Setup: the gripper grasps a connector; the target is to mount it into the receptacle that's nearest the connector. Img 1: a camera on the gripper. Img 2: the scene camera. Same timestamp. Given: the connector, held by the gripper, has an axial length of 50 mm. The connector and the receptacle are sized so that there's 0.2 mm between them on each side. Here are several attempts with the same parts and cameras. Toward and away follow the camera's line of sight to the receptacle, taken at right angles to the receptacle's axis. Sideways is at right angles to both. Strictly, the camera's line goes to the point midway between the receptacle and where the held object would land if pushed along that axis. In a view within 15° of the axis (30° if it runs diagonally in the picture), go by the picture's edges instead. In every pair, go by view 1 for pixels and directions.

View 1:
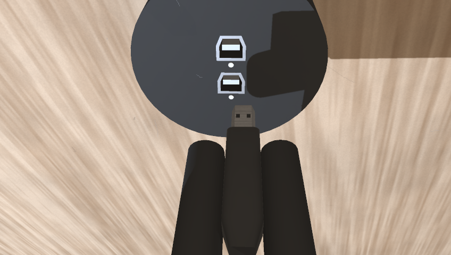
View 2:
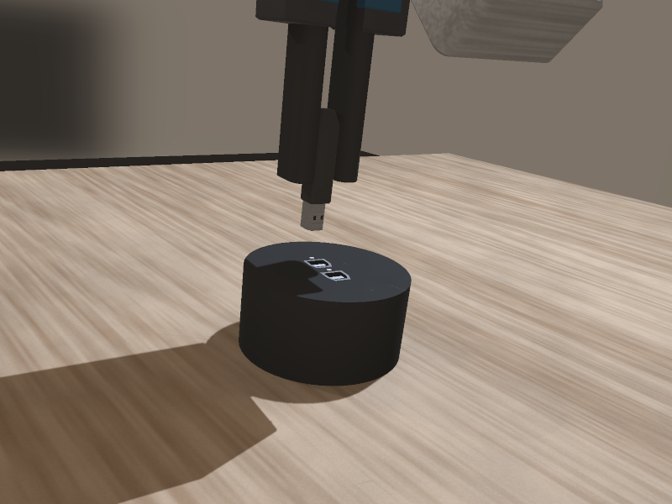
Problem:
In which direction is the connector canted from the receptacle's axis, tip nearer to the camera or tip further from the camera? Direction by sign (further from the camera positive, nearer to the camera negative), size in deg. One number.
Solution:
0.0

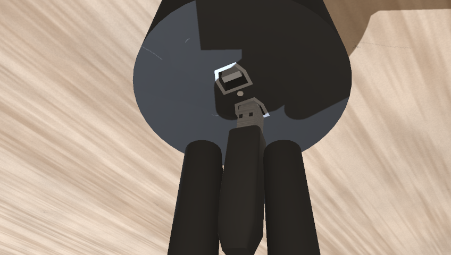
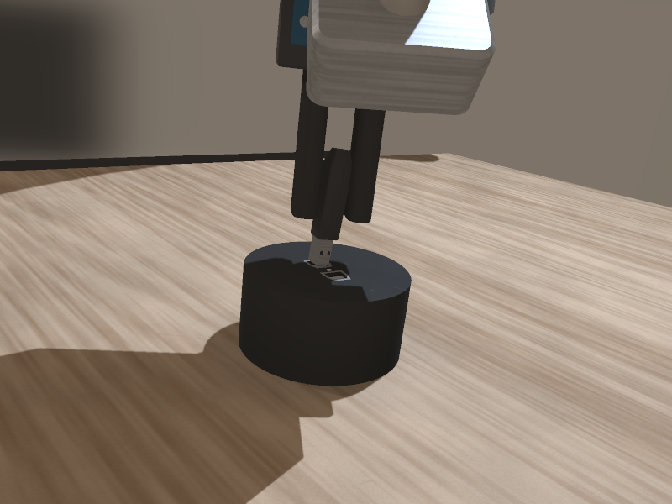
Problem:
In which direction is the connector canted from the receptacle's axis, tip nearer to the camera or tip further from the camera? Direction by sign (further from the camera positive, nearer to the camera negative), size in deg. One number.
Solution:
-1.4

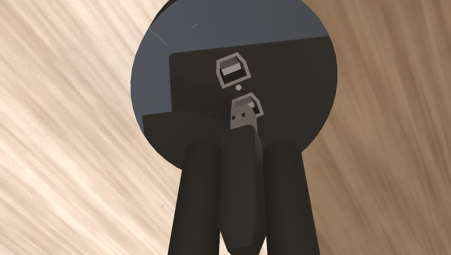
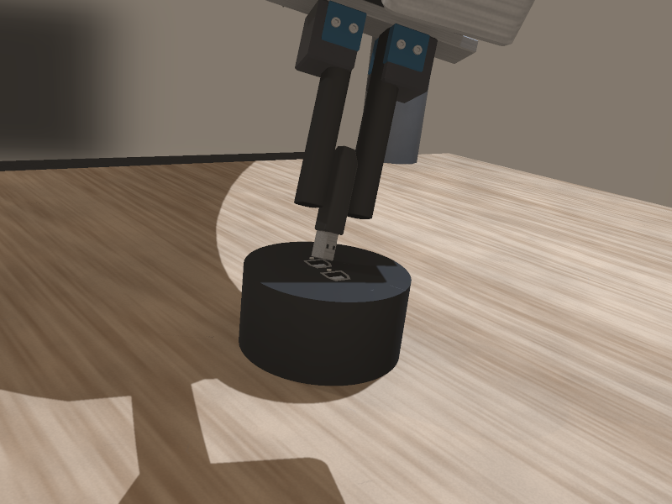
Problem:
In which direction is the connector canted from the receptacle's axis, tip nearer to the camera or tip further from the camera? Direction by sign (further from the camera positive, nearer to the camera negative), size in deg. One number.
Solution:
-12.7

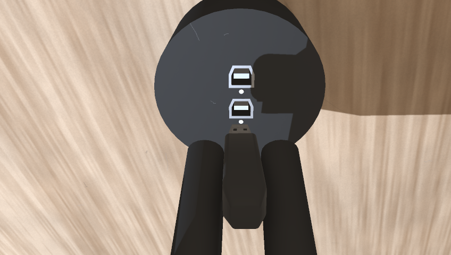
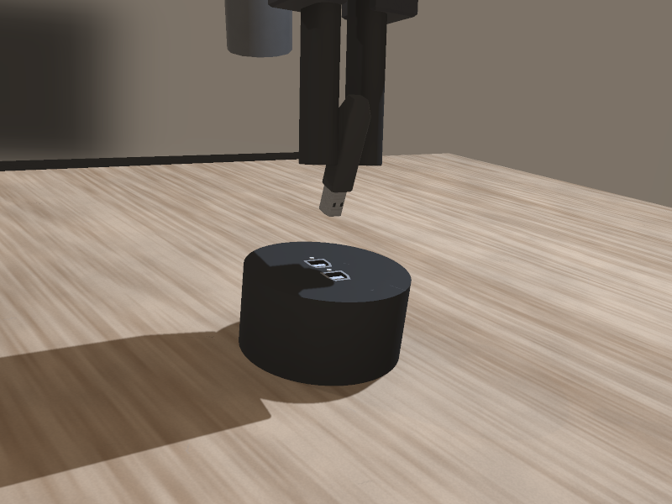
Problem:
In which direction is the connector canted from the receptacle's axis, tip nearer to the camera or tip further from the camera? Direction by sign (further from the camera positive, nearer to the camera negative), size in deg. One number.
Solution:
13.2
